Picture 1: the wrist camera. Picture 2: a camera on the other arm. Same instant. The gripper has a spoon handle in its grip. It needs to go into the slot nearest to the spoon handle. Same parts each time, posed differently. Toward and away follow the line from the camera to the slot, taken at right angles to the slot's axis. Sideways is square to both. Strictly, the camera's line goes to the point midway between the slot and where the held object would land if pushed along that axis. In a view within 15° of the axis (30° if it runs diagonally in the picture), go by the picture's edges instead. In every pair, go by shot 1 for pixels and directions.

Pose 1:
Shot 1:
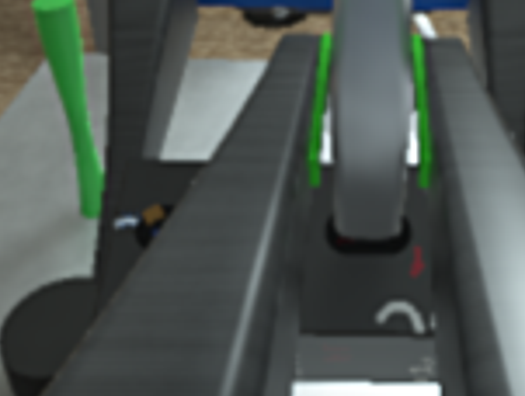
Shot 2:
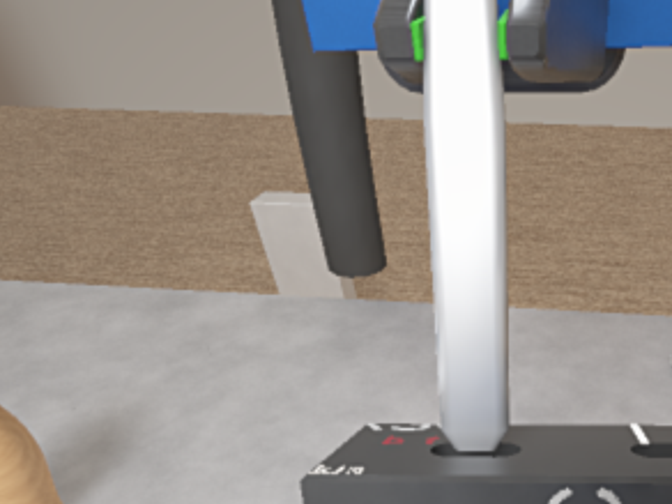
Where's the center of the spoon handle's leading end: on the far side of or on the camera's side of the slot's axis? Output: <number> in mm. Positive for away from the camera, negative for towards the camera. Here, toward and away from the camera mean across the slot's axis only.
0

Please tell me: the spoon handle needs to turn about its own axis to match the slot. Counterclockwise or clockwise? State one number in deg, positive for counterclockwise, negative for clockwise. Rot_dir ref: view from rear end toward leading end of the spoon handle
0

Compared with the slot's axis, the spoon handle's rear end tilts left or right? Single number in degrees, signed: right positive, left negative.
0

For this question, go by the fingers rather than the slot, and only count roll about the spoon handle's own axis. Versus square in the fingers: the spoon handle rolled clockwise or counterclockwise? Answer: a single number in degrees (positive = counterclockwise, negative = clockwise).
0
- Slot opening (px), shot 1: [368, 231]
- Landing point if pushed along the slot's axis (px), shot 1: [368, 231]

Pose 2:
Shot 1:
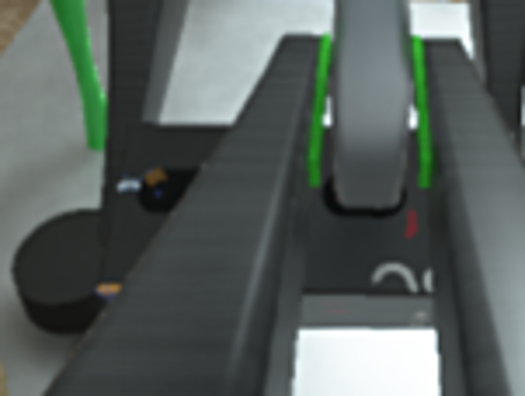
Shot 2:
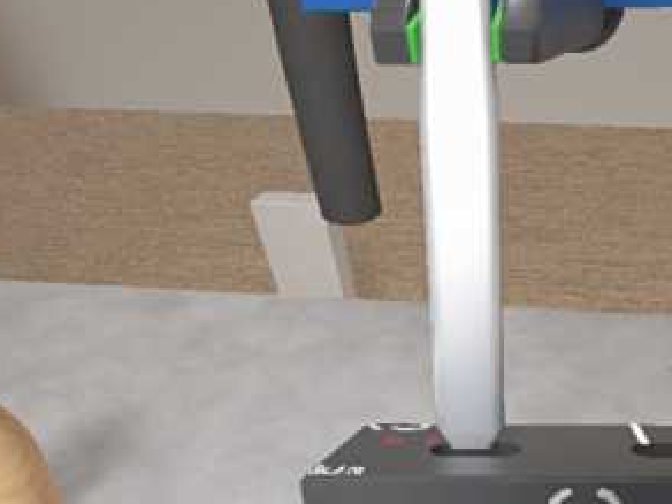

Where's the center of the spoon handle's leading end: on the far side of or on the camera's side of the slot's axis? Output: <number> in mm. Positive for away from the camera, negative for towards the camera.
-1

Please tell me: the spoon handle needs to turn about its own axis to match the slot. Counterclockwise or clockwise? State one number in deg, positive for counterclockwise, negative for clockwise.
0

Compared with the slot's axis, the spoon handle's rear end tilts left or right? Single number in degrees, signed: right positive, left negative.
0

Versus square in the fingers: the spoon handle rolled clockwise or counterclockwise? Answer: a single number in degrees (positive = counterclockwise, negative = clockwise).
0
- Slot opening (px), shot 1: [364, 194]
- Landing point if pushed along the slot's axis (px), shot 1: [368, 200]

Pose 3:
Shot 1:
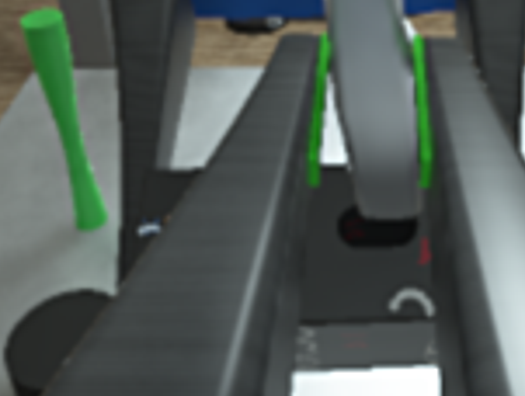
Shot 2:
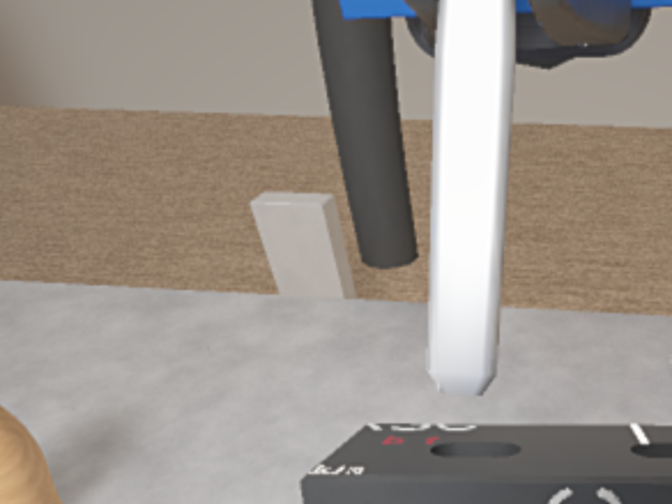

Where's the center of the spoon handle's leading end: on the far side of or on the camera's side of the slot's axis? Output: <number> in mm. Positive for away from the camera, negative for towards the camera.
-1

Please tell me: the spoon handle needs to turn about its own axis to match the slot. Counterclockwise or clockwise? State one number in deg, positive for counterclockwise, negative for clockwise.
3

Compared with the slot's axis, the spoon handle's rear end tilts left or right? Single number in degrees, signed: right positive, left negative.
-4

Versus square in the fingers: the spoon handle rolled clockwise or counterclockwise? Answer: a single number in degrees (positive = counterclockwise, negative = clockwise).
0
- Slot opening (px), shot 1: [377, 225]
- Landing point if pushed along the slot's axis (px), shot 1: [389, 229]

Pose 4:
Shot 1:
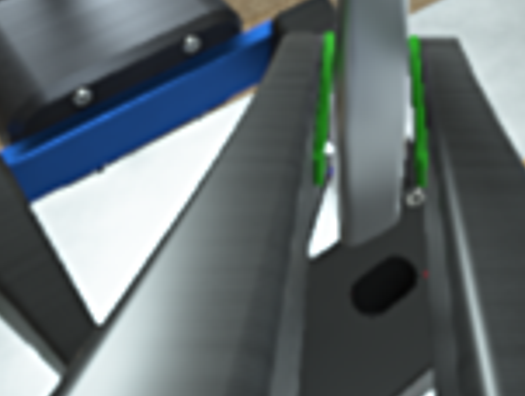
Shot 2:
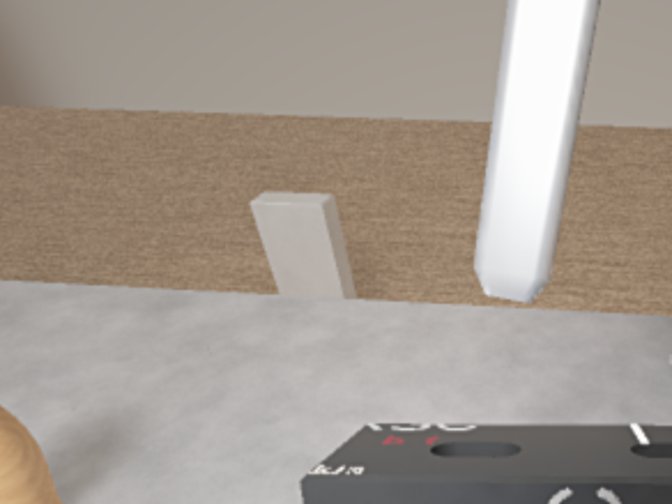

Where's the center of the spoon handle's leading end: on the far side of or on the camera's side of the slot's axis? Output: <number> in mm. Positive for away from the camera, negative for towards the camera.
-4

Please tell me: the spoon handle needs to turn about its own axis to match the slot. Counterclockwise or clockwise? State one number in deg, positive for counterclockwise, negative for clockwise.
11

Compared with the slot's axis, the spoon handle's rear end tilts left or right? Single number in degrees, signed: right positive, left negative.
-6

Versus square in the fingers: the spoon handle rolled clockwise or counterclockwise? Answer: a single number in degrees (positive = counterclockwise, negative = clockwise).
29
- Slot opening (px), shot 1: [384, 285]
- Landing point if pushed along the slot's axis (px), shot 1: [349, 286]
